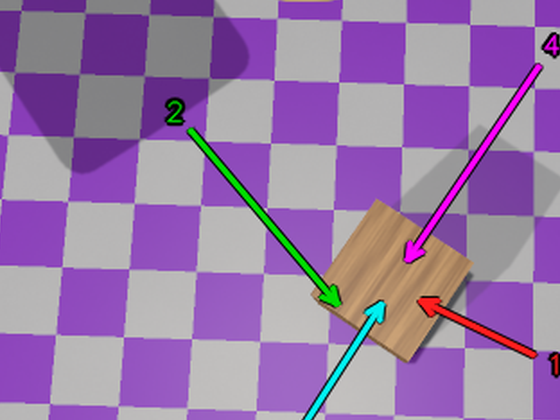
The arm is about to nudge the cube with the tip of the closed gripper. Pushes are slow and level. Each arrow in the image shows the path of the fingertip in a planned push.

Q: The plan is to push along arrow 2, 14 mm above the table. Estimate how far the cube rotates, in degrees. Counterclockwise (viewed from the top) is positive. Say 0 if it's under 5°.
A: 42
